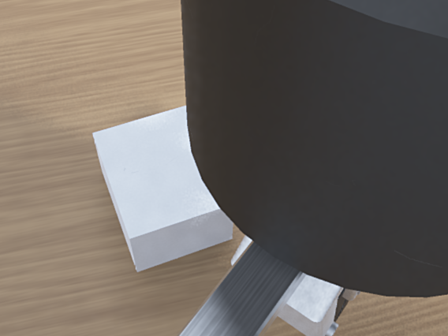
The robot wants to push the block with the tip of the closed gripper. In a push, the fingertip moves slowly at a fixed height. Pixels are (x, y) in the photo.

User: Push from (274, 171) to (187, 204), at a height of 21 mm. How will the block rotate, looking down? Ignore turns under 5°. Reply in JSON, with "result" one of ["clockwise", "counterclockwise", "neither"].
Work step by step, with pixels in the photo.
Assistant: In the photo, it goes mostly left.
The center of mass is at (162, 186). Projected to the push's height, it's at (161, 175).
The push's line passes below the center of mass.
Pushing left, below the center of mass, turns it clockwise.
Answer: {"result": "clockwise"}
